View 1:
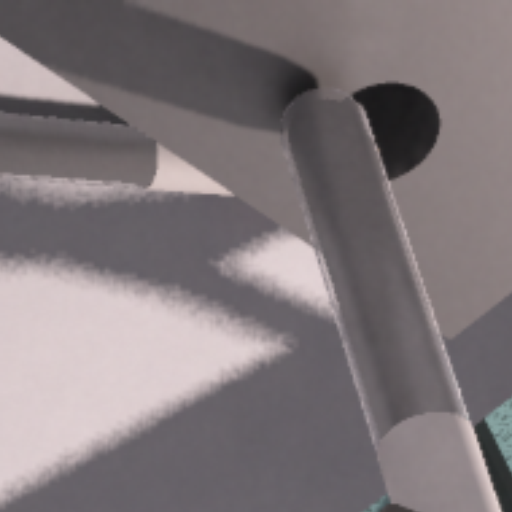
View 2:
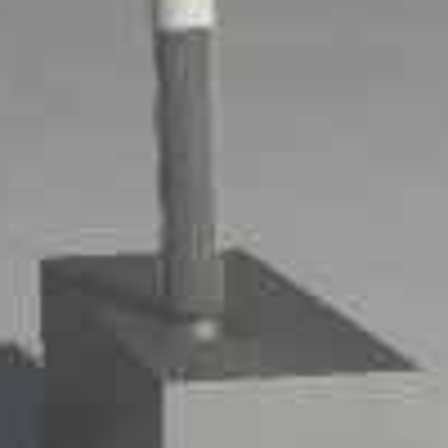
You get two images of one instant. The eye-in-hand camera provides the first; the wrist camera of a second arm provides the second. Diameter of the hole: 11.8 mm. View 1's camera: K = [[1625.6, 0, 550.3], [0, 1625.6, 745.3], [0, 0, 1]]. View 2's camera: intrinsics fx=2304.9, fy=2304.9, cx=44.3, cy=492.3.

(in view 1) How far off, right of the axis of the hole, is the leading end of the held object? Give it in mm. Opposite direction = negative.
-4.6

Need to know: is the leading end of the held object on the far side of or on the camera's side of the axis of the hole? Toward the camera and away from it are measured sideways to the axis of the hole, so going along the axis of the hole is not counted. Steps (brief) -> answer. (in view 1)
View 1: tip at (321, 120), hole at (380, 134)
View 2: tip at (191, 310), hole at (217, 330)
Let g be the gap along the axis, d the offset away from view 1's camera, and s the offset to the right in view 1
s ≈ -4.6 mm
In view 1 it looks -3.0 mm out along the axis: 0.7 g + 0.71 d + 0.01 s = -3.0
In view 2 it looks 2.5 mm out along the axis: 0.98 g - 0.2 d - 0.04 s = 2.5
Solving: g = 1.3 mm, d = -5.4 mm
Answer: Camera's side

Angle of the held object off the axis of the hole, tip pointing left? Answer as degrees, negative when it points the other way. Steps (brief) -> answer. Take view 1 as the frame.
Tip at (321, 120)
30 mm back along its center line: (403, 376)
If it were straight, that would be at (415, 372)
The difference has a component of 13.0 px left
At about 12.08 px/mm, that's 13.0 / 12.08 = 1.1 mm
Its rear end leans asin(1.1 / 30) = 2° that way, so its tip points right
Answer: -2
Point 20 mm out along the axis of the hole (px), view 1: (442, 292)
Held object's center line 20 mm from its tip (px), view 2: (187, 159)
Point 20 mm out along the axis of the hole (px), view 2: (219, 176)
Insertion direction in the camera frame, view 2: [0.01, 0.96, 0.27]
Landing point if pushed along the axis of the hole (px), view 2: (191, 320)
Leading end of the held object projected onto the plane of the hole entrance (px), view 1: (317, 110)

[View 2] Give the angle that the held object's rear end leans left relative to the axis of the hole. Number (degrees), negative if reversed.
2

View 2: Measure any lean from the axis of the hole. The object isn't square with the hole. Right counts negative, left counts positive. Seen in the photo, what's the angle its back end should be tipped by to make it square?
-2°
